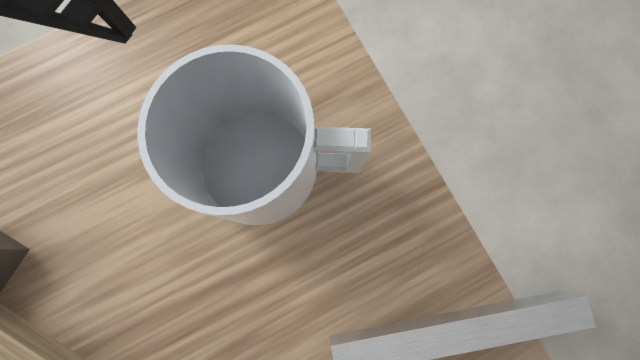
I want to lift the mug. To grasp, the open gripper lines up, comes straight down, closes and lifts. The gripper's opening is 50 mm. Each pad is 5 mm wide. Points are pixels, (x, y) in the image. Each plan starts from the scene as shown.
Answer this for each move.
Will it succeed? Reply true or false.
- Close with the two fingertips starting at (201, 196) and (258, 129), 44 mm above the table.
false
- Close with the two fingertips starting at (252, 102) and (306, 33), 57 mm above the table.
true
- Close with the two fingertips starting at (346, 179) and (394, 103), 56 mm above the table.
false
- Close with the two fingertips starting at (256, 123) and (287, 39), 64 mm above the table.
true
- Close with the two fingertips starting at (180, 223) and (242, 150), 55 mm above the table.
true
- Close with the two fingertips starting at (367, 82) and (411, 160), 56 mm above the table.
false
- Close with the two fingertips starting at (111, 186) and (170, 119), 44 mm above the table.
false
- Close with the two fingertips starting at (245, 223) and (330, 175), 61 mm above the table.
false
